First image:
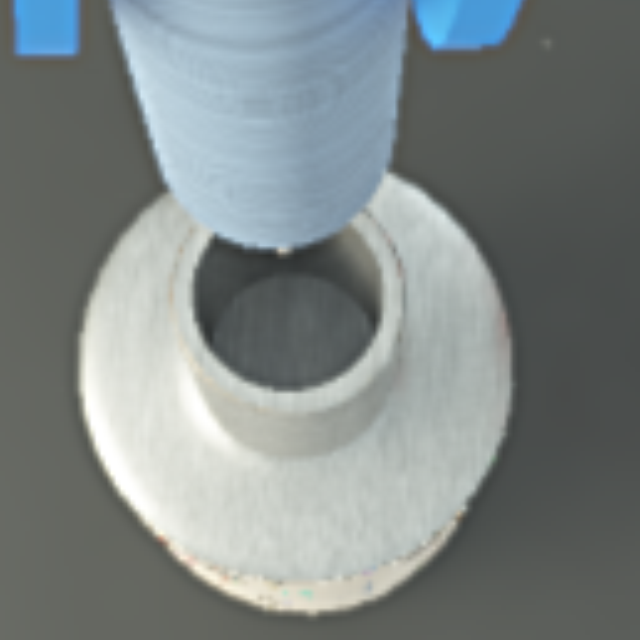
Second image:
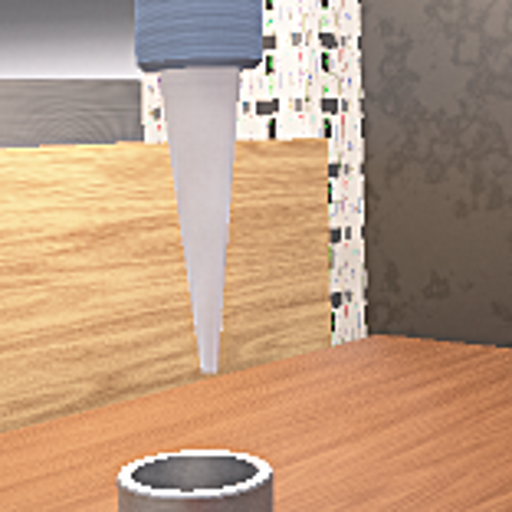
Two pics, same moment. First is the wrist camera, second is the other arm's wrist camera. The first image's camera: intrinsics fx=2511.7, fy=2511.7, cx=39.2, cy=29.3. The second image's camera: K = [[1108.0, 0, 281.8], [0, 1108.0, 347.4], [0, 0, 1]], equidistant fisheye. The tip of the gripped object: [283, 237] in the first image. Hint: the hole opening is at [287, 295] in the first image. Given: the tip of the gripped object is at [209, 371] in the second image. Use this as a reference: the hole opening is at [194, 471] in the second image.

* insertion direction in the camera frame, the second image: [0.02, 0.98, 0.18]
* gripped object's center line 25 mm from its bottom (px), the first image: [278, 178]
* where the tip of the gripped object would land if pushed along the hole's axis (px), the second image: [213, 472]
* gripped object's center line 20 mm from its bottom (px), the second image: [204, 223]
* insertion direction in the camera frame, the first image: [0.11, 0.26, 0.96]
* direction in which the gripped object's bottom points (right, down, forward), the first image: [0.11, 0.26, 0.96]

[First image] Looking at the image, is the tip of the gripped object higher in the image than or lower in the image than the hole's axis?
higher

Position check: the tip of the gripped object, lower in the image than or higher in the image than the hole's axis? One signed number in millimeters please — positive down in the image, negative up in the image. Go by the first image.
-2.7
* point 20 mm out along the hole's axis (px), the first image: [283, 256]
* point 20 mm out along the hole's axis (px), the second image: [188, 329]
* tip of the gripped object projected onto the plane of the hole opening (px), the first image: [286, 266]

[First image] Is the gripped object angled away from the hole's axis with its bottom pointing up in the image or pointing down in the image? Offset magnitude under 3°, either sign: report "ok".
ok
